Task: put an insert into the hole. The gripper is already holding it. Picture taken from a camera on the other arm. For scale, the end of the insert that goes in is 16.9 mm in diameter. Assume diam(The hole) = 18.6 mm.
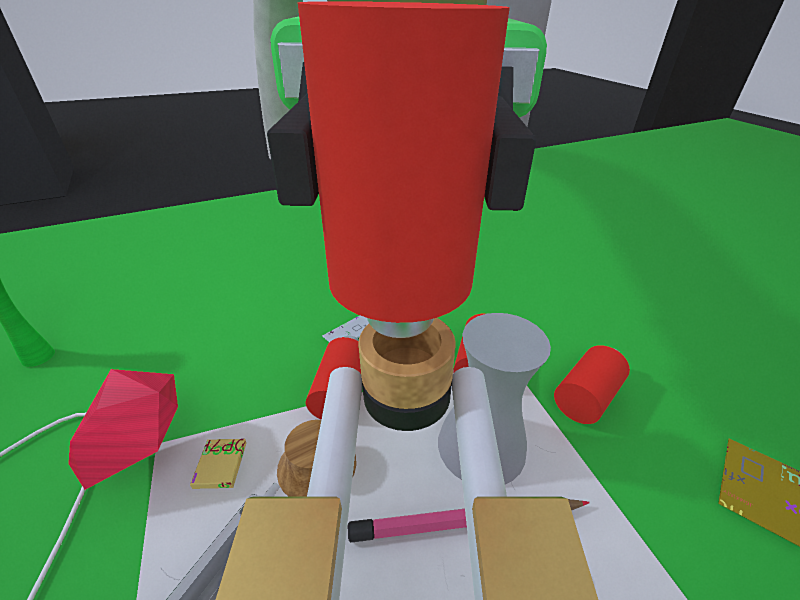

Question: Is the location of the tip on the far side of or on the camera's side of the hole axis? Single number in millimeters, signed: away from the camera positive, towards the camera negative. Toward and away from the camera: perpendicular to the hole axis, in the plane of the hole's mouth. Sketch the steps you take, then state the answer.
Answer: Tip at [400, 316], hole at [407, 339]
Gap along the axis ≈ 9.9 mm
Pushed straight in, it lands at [400, 345]
Its miss has a component of 6.1 px towards the camera
Scale that way ≈ 2.54 px/mm
Offset = 6.1 / 2.54 = 2.4 mm
Answer: -2.4
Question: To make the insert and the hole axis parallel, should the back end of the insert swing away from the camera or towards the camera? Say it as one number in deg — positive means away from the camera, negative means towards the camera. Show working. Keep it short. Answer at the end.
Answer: If it were straight, the insert would be seen about 51° from end-on
It's seen about 52° from end-on
Its back end leans 52 - 51 = 1° away from the camera, so its tip points towards the camera
Answer: -1
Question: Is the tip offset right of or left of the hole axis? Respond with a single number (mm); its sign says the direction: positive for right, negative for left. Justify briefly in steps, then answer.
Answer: Tip at [400, 316], hole at [407, 339]
Gap along the axis ≈ 9.9 mm
Pushed straight in, it lands at [400, 345]
Its miss has a component of 6.3 px left
Scale that way ≈ 3.73 px/mm
Offset = 6.3 / 3.73 = 1.7 mm
Answer: -1.7
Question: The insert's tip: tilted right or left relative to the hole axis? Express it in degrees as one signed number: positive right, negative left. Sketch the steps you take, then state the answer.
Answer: Tip at [400, 316]
50 mm back along its center line: [402, 99]
If it were straight, that would be at [397, 100]
The difference has a component of 4.9 px right
At about 5.56 px/mm, that's 4.9 / 5.56 = 0.9 mm
Its back end leans asin(0.9 / 50) = 1° that way, so its tip points left
Answer: -1
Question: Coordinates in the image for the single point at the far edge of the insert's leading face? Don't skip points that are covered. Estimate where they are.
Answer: [400, 298]
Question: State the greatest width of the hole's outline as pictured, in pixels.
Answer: 69 px
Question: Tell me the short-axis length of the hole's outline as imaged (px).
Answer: 46 px
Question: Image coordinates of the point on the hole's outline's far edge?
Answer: [406, 317]
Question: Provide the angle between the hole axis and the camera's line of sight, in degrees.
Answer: 48°
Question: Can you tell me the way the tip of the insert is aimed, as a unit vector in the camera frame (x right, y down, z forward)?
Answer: [-0.02, 0.80, 0.60]
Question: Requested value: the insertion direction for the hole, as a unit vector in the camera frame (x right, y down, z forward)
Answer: [0.00, 0.79, 0.61]
